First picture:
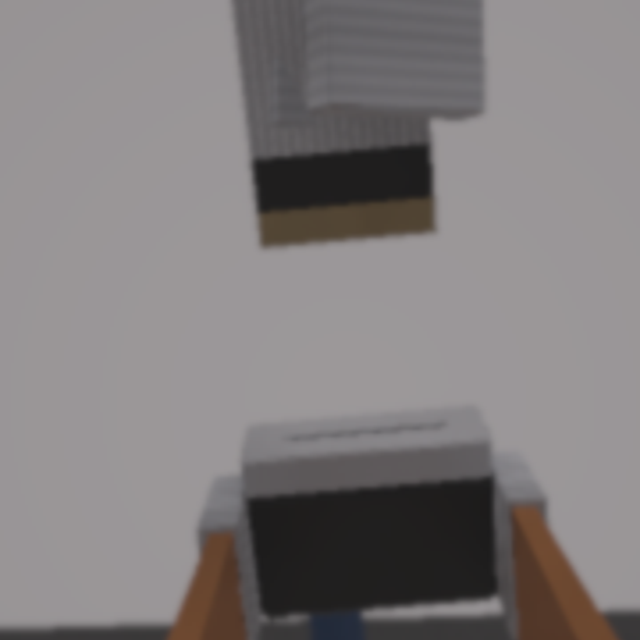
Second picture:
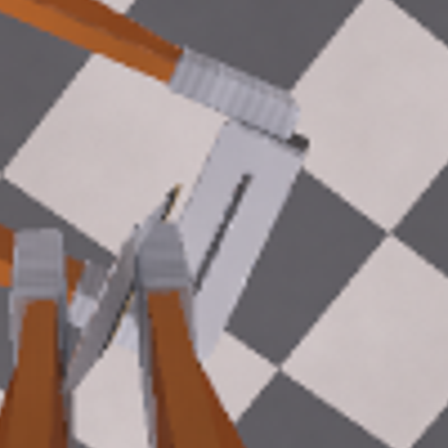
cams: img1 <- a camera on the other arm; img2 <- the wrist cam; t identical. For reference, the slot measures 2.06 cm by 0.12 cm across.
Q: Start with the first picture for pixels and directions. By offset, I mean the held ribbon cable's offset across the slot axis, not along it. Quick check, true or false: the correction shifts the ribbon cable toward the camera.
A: False
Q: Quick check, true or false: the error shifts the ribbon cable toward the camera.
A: True
